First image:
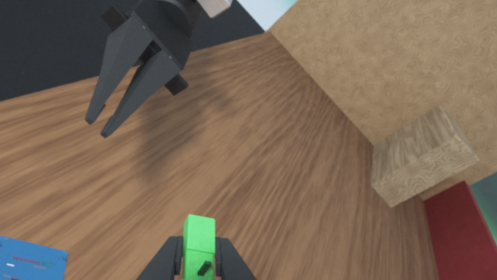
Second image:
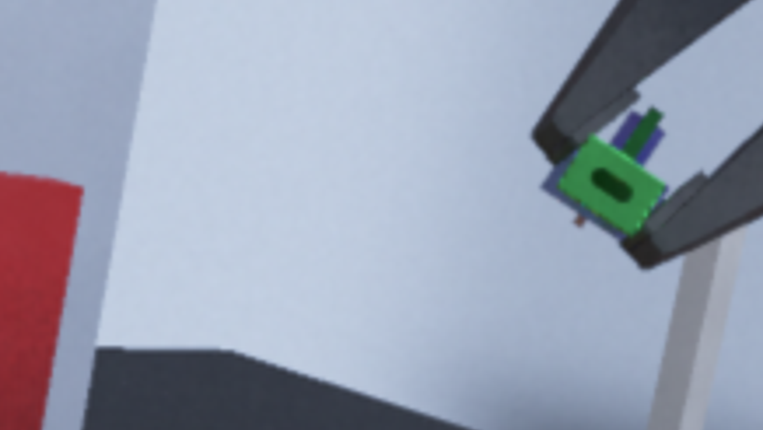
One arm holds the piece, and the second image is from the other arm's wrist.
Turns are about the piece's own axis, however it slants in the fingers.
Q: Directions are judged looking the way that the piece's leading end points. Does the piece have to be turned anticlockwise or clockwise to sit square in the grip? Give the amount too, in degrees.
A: 16° anticlockwise

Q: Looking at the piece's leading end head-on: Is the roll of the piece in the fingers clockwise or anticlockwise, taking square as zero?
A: anticlockwise
